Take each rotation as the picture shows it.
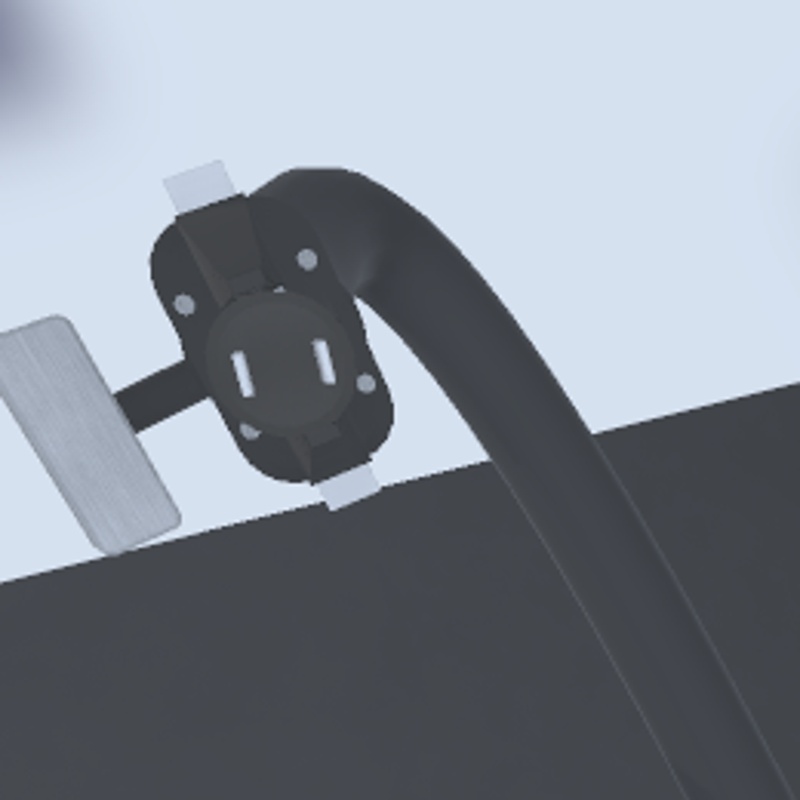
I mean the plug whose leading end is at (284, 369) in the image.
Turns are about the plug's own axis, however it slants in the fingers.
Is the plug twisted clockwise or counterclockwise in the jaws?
Clockwise
